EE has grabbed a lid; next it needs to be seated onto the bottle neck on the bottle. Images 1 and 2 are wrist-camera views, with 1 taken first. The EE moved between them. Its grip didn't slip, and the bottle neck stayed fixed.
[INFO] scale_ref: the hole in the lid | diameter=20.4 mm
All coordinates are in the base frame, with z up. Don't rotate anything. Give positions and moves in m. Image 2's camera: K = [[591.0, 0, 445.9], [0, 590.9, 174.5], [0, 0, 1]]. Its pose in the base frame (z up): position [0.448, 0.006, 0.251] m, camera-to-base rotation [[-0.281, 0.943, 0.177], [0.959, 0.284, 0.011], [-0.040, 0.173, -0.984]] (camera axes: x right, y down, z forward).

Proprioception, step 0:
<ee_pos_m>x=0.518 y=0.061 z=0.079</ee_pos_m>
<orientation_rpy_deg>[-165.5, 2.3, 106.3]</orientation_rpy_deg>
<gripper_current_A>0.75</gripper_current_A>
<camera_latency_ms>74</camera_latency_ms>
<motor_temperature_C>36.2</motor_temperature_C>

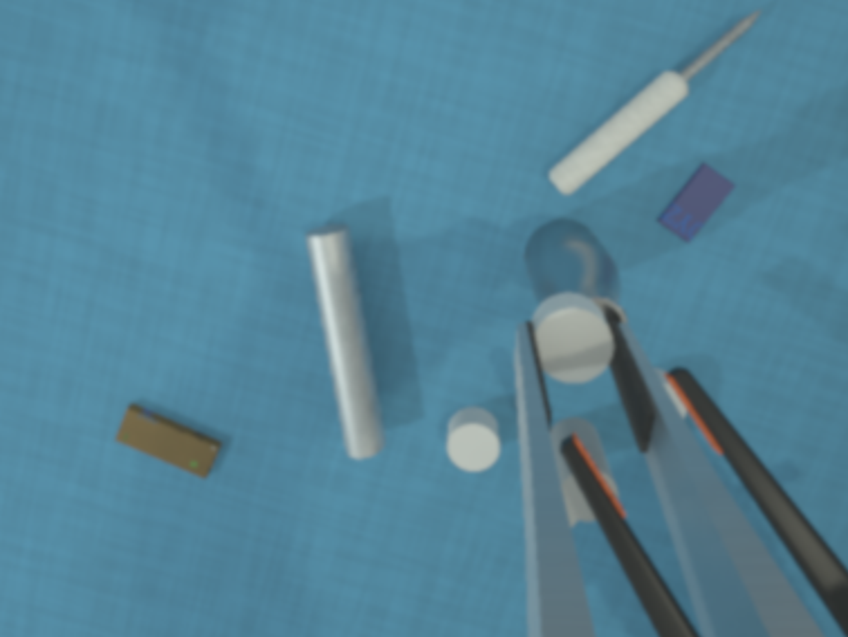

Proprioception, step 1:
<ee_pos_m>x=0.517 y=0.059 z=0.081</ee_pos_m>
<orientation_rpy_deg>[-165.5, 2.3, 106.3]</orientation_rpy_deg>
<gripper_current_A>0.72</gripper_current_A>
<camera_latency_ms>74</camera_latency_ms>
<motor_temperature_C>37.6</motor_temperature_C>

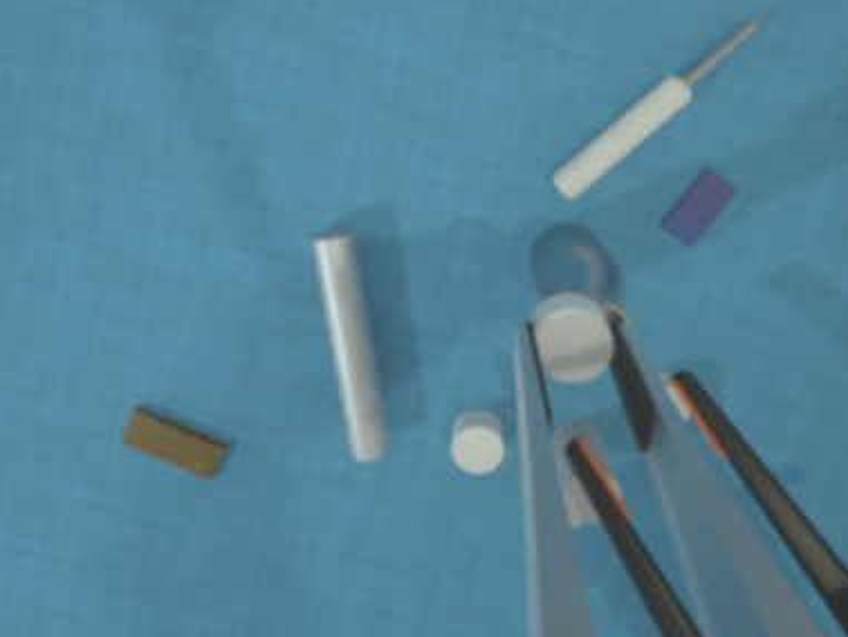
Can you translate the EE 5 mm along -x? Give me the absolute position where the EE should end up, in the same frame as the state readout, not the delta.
x=0.512 y=0.059 z=0.081
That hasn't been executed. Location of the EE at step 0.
x=0.518 y=0.061 z=0.079
